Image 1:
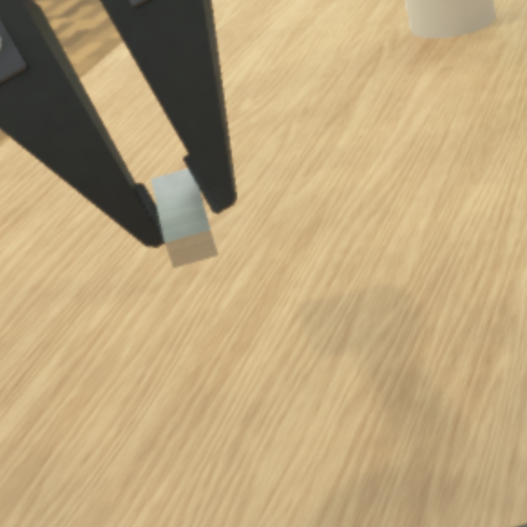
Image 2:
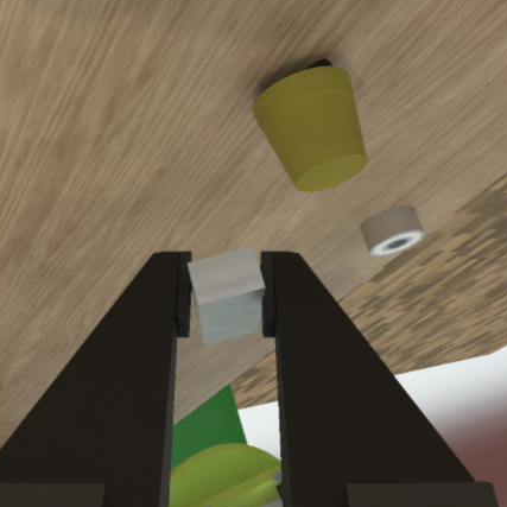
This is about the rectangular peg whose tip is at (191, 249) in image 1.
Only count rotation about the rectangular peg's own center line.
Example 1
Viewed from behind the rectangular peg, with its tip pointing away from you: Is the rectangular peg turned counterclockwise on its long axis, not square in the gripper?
Yes
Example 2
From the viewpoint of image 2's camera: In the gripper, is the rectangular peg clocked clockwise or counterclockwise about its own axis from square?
Counterclockwise
